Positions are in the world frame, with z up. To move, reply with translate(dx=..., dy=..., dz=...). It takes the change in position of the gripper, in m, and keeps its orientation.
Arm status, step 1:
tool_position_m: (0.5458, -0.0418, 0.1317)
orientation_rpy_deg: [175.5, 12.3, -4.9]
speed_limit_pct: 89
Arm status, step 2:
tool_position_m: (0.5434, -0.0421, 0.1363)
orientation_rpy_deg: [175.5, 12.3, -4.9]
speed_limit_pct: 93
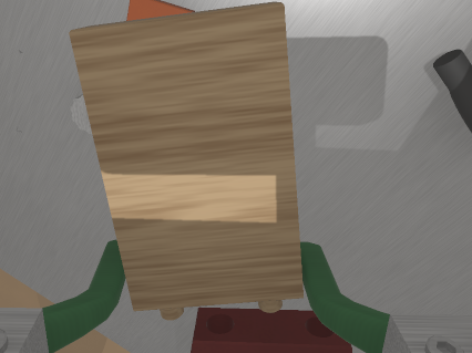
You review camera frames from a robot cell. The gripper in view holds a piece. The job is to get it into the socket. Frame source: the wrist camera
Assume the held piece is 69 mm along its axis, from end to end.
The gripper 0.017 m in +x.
translate(dx=0.0170, dy=0.0000, dz=0.0000)
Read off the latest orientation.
[175.5, 12.3, -4.9]
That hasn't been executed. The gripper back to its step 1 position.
translate(dx=0.0024, dy=0.0003, dz=-0.0046)
